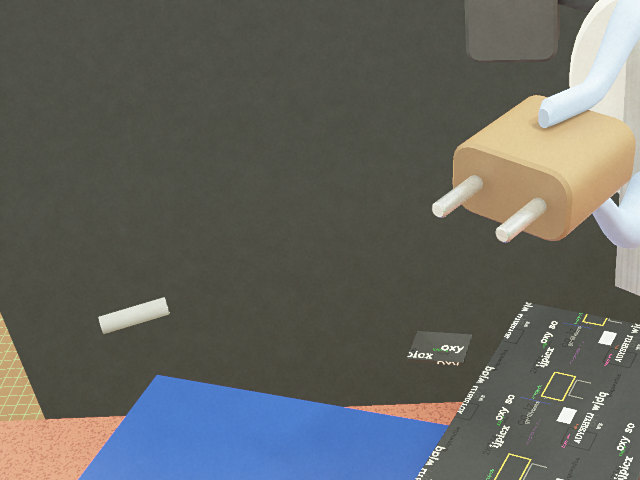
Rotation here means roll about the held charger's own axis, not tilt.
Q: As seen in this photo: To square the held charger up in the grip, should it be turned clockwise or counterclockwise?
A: Counterclockwise
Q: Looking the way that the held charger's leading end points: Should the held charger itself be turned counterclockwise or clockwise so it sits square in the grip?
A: Clockwise
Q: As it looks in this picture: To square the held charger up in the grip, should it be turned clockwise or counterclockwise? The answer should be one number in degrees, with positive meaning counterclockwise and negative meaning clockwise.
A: 6
